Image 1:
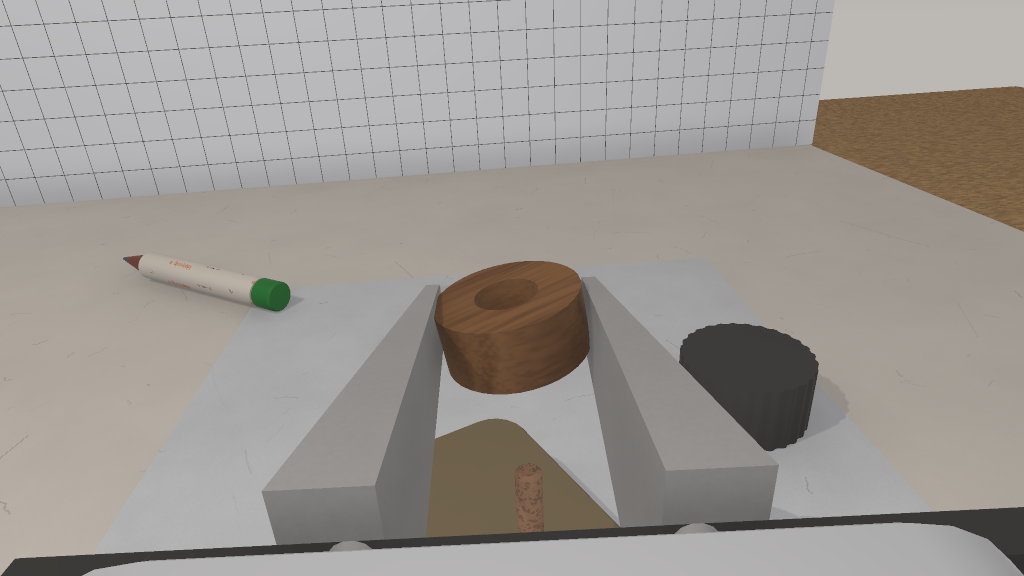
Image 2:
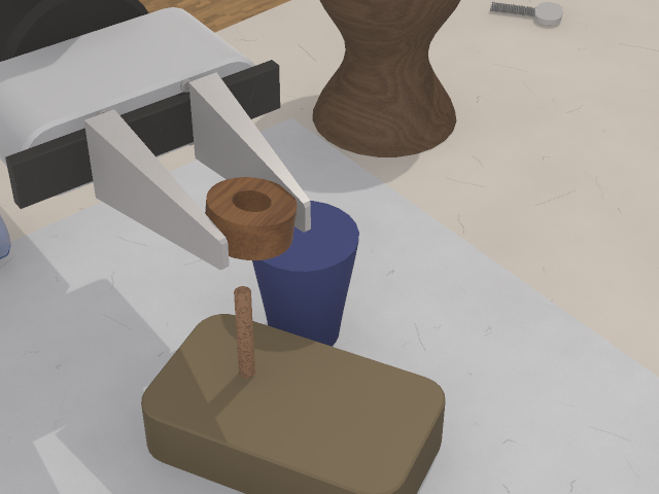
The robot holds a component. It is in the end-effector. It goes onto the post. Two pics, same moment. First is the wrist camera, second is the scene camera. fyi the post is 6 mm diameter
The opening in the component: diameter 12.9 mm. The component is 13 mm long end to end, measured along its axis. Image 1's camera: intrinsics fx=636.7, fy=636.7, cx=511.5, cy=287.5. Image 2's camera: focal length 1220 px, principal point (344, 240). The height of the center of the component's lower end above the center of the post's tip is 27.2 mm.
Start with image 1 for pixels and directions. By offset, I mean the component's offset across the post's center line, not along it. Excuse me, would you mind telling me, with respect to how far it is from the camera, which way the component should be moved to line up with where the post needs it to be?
Nearer the camera
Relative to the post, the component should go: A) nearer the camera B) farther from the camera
A
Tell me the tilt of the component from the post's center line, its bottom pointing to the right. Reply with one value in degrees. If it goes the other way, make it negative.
9
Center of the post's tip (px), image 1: (528, 469)
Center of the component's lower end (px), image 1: (519, 351)
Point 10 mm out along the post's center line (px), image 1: (526, 432)
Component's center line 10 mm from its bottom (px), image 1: (509, 309)
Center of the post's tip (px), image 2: (242, 289)
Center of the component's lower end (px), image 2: (248, 235)
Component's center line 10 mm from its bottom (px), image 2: (250, 209)
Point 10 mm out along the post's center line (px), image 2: (241, 268)
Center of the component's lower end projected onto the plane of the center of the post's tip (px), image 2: (251, 296)
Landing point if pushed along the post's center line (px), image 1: (523, 455)
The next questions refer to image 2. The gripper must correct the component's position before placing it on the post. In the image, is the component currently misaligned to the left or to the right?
To the right
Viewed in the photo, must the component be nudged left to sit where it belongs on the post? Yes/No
Yes
